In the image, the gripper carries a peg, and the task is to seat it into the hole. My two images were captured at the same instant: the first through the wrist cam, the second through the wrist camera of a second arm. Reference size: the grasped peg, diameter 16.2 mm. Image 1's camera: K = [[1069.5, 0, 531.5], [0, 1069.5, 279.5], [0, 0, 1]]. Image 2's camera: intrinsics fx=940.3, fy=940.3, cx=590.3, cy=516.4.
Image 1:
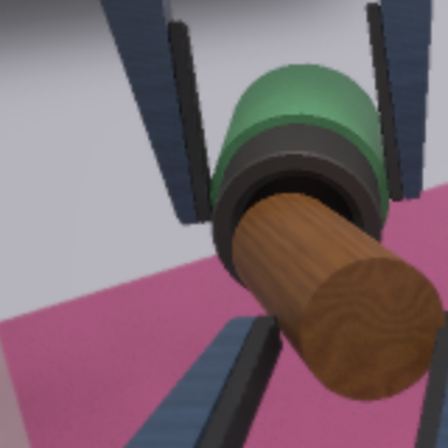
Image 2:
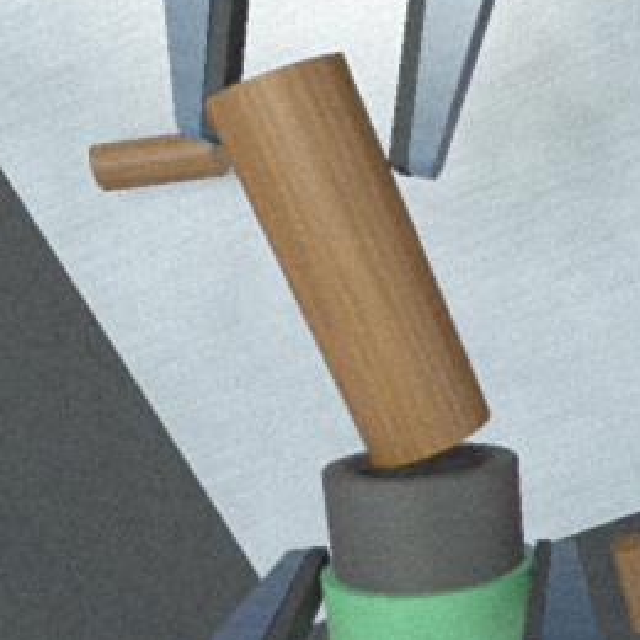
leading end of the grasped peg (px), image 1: [289, 248]
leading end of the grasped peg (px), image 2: [431, 436]
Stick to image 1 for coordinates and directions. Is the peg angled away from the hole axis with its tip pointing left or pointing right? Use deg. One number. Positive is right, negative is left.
-13.4
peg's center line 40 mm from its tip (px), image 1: [365, 321]
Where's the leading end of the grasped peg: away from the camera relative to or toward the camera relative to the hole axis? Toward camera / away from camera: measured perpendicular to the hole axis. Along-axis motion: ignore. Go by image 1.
away
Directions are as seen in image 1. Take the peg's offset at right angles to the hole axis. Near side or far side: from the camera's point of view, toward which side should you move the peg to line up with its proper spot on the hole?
Near side
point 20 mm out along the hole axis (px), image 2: [405, 298]
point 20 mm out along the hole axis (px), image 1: [291, 291]
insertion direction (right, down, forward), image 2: [0.05, 0.96, 0.27]
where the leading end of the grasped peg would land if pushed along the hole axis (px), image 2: [433, 457]
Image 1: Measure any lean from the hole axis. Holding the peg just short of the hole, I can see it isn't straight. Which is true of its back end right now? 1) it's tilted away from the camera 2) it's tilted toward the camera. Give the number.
2
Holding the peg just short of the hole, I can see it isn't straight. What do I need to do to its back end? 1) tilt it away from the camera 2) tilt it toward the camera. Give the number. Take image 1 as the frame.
1
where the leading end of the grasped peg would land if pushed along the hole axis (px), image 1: [290, 241]
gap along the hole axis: 2.8 mm
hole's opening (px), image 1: [298, 231]
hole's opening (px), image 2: [421, 460]
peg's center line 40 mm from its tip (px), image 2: [289, 112]
